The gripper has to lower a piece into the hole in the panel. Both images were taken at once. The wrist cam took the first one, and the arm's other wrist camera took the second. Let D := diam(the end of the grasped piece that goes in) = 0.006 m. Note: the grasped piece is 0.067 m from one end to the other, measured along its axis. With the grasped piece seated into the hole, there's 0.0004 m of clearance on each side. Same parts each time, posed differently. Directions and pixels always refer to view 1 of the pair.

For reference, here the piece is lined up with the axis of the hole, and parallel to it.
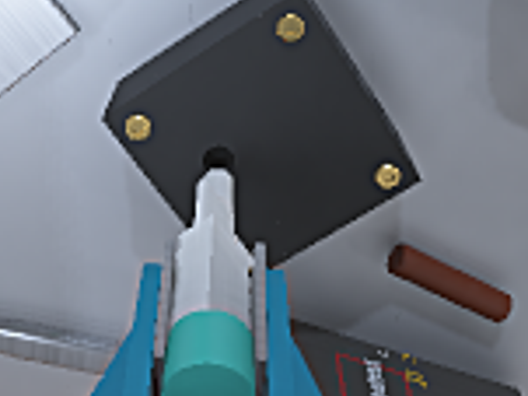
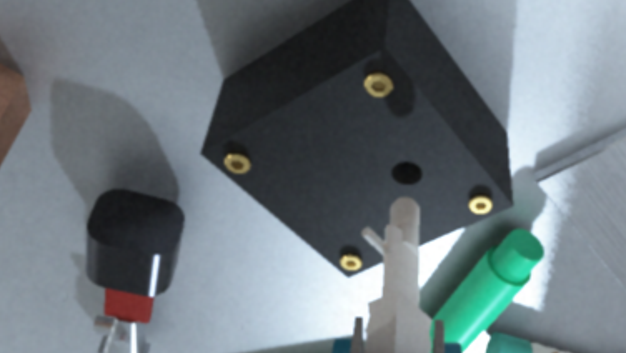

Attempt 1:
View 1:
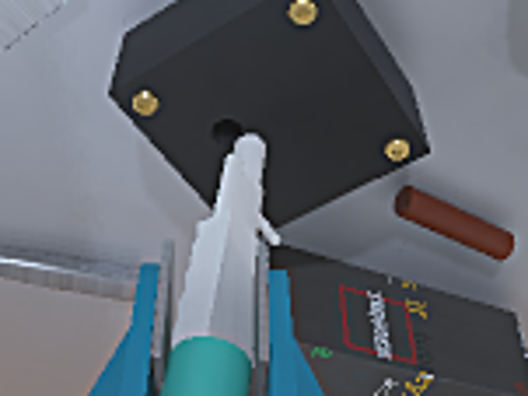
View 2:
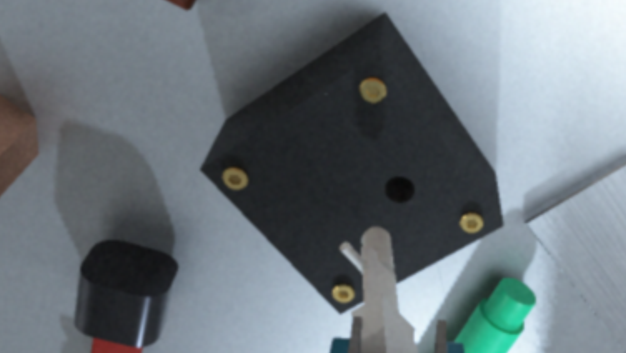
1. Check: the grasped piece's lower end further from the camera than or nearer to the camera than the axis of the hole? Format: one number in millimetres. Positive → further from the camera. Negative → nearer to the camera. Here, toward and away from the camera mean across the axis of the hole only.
-5
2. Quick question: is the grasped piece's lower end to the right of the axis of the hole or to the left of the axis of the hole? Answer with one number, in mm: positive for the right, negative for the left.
5

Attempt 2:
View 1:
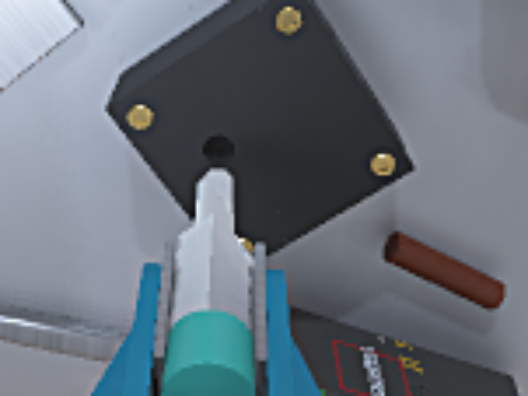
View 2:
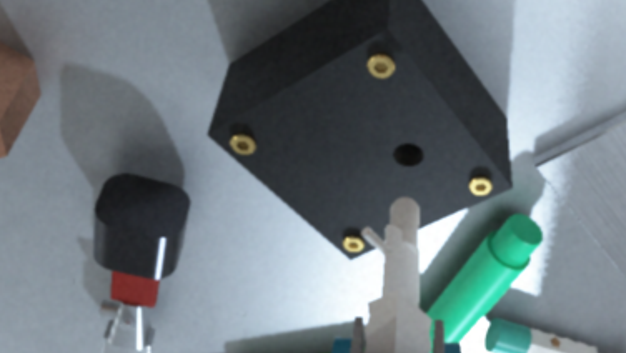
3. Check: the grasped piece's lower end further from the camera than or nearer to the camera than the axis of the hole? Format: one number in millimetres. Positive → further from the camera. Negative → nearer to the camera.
0
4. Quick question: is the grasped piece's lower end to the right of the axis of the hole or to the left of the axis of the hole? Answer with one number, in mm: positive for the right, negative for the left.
0
